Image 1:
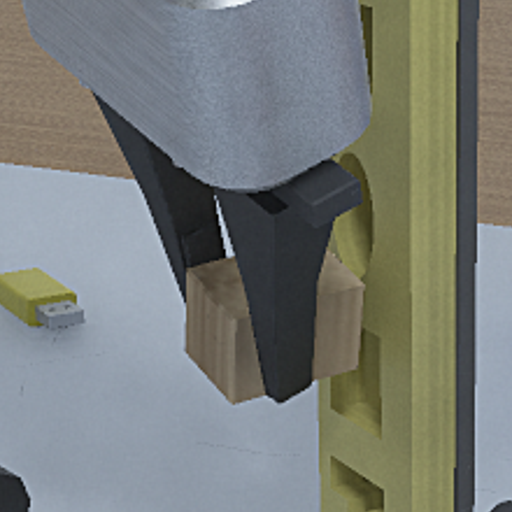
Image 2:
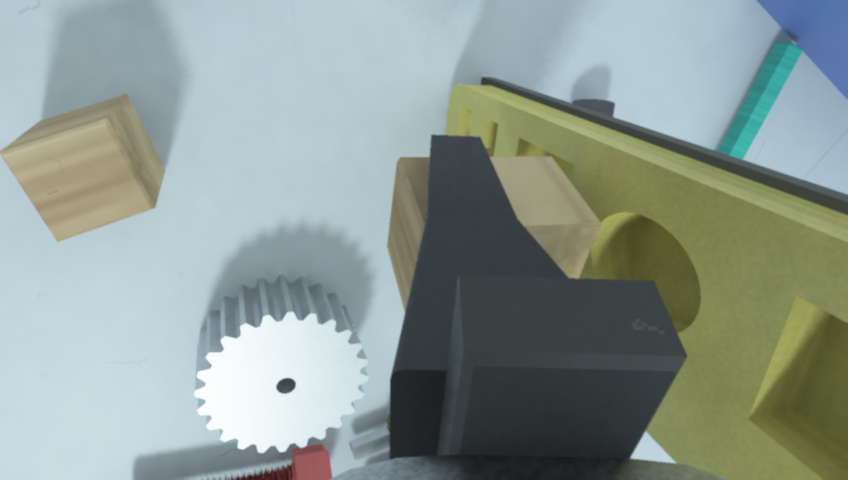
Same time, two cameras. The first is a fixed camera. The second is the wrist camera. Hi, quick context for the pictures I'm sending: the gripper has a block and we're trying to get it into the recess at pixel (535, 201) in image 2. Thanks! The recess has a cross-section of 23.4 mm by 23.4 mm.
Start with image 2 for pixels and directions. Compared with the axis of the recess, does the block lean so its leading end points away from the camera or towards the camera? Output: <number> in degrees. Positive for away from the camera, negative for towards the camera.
-5

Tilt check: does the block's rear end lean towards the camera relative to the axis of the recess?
no

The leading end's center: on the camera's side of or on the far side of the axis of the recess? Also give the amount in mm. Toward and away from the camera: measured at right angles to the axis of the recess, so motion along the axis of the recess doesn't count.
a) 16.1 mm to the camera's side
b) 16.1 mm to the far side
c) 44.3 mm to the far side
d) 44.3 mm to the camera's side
a

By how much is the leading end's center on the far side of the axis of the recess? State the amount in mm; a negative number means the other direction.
-16.1

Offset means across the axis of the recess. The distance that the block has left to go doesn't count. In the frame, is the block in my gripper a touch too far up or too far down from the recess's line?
down

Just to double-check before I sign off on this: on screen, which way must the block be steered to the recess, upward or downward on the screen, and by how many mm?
Upward, 6.8 mm

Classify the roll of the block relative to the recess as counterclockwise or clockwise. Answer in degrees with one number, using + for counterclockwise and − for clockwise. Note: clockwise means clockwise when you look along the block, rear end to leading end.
-16
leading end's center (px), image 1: (338, 301)
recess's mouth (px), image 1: (354, 373)
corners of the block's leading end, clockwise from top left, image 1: (317, 238), (365, 284), (358, 363), (312, 316)
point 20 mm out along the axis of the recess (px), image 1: (273, 390)
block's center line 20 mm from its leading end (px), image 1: (257, 323)
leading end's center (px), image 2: (561, 232)
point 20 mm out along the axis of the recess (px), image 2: (452, 203)
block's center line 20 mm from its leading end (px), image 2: (463, 236)
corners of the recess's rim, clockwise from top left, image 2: (518, 137), (574, 164), (553, 271), (504, 229)
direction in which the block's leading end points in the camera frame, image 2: [0.97, -0.04, 0.26]
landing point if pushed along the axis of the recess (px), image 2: (578, 232)
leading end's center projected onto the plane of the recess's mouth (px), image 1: (354, 298)
